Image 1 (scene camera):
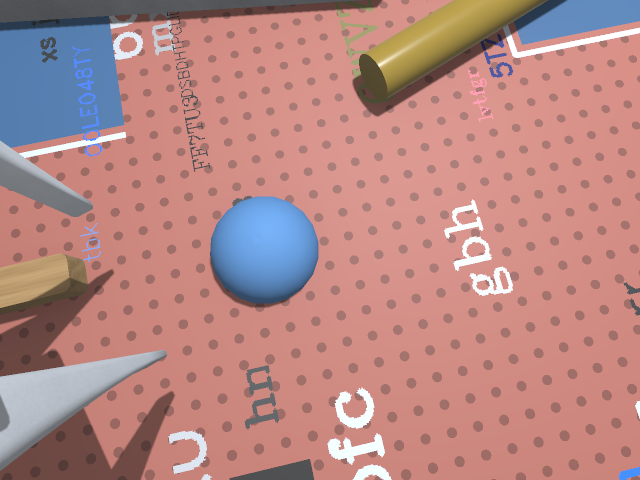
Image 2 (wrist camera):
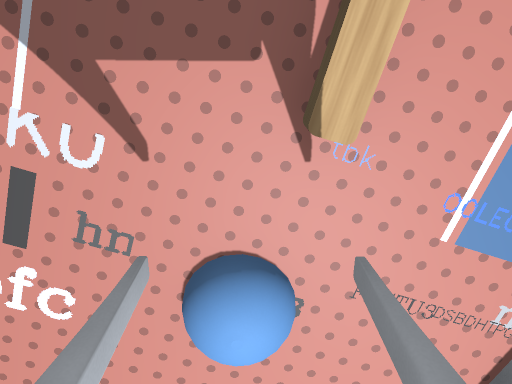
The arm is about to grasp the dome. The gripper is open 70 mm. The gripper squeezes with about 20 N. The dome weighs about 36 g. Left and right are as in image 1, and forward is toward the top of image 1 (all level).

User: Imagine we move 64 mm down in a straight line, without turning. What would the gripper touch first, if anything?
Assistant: The table
